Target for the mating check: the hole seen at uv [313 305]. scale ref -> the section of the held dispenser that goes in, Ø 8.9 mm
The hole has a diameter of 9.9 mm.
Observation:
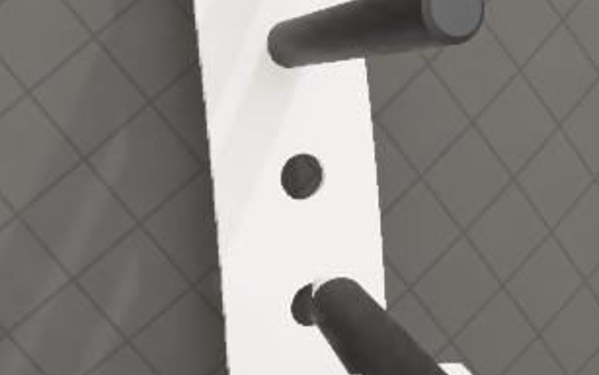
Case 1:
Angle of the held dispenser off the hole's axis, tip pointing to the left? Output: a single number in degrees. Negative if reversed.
-8.7
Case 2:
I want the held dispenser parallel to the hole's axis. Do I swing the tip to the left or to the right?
Left
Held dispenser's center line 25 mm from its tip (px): [349, 318]
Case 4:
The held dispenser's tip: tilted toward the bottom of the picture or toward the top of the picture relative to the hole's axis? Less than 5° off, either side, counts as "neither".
neither
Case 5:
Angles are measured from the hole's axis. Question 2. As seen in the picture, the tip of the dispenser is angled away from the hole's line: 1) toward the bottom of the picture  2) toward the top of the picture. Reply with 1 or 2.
2
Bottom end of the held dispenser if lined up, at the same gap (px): [349, 327]
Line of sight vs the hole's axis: 23.9°
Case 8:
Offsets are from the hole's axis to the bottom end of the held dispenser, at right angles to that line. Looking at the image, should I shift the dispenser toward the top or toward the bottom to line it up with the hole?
Shift it toward the bottom of the image.
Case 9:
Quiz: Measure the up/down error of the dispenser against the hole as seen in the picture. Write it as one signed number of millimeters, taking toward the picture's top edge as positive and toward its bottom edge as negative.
+9.7 mm
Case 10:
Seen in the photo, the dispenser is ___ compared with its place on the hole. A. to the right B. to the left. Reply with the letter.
B
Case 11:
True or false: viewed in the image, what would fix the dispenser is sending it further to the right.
True
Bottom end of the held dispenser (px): [318, 280]
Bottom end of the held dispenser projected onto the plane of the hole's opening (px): [284, 262]
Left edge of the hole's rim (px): [290, 307]
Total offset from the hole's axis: 11.8 mm
